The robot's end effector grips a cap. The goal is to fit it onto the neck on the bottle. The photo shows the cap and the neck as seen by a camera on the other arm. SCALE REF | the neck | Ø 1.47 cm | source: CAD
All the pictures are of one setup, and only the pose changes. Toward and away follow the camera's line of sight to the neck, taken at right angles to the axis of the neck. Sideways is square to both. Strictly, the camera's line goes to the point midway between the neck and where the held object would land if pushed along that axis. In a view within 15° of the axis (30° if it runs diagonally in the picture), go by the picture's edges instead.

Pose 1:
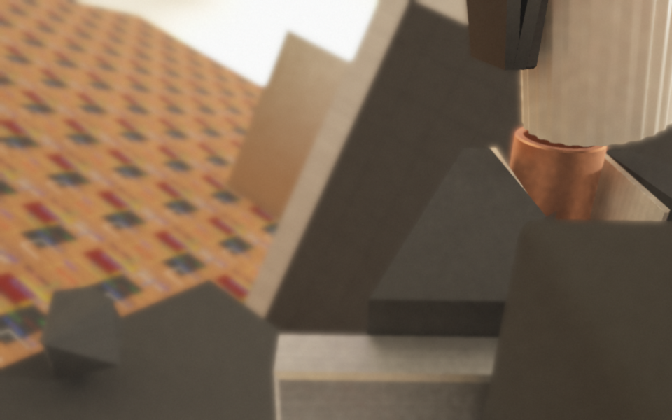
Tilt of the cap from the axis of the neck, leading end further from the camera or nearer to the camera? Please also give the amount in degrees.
further, 9°
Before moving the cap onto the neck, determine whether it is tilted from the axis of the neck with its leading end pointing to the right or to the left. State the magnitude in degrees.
right, 9°
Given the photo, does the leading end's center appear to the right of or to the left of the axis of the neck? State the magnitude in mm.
right, 4.3 mm
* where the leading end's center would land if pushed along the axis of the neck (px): [588, 141]

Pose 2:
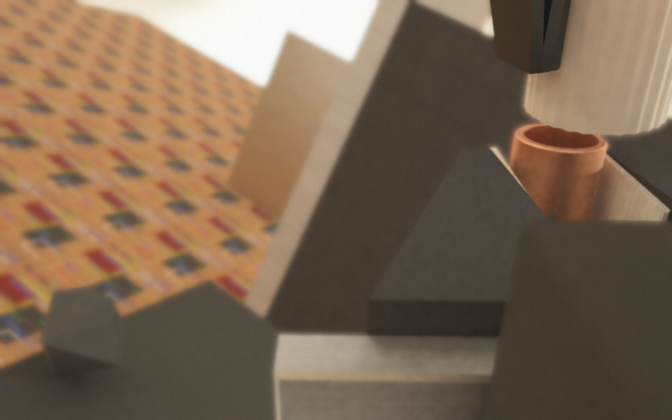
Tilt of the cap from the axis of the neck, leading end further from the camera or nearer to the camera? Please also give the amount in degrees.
further, 6°
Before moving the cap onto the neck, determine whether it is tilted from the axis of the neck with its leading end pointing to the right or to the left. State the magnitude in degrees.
right, 1°
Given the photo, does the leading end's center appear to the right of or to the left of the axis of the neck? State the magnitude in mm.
right, 4.0 mm
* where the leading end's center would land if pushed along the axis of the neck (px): [587, 133]

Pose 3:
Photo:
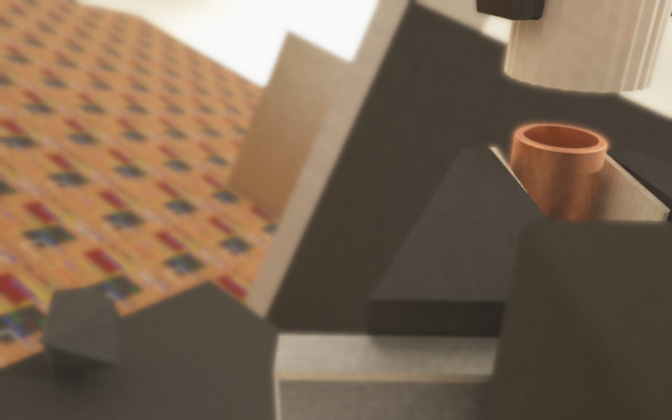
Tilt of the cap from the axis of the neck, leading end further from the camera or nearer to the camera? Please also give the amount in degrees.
0°
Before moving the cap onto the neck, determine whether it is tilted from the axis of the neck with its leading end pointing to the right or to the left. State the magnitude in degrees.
0°
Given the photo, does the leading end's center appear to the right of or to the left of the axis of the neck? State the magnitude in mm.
right, 0.3 mm
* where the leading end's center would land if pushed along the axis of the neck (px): [562, 135]

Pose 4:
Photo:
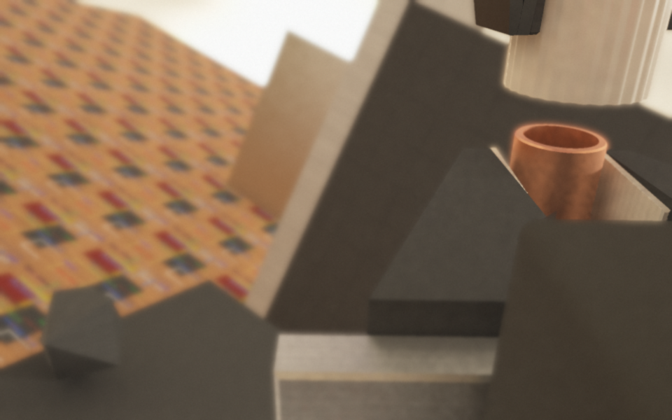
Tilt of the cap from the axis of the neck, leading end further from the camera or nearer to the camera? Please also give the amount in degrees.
nearer, 1°
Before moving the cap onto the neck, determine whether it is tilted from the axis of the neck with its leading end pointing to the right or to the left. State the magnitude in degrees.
right, 1°
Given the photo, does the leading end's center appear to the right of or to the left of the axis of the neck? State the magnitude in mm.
right, 0.4 mm
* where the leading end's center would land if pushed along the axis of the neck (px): [563, 135]
